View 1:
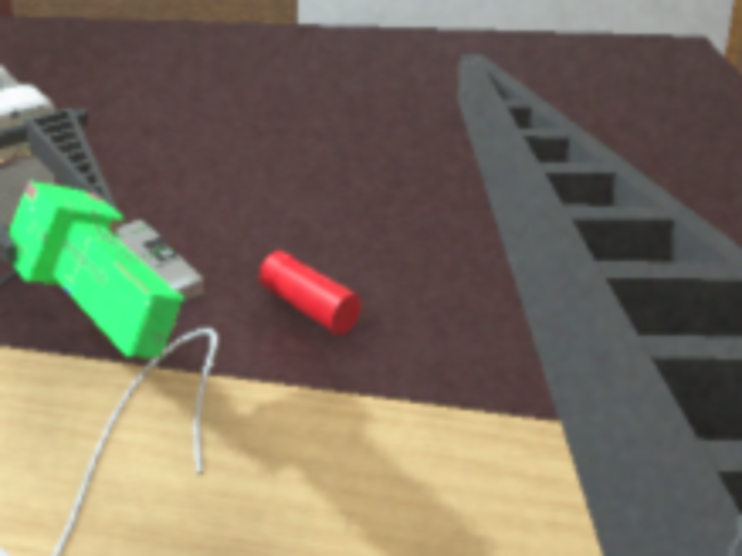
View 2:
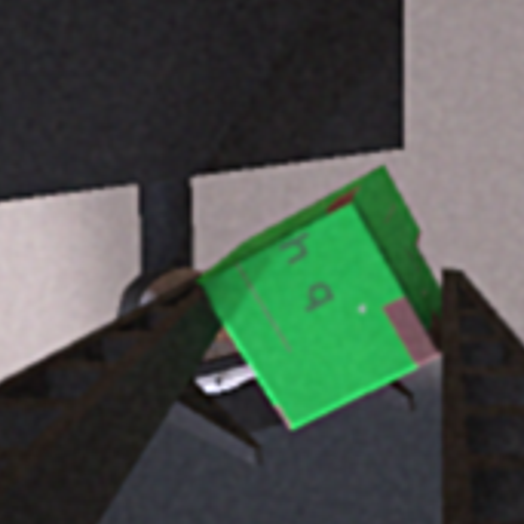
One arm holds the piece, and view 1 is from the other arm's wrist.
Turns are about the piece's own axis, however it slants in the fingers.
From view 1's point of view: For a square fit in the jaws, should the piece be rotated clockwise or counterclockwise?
Counterclockwise
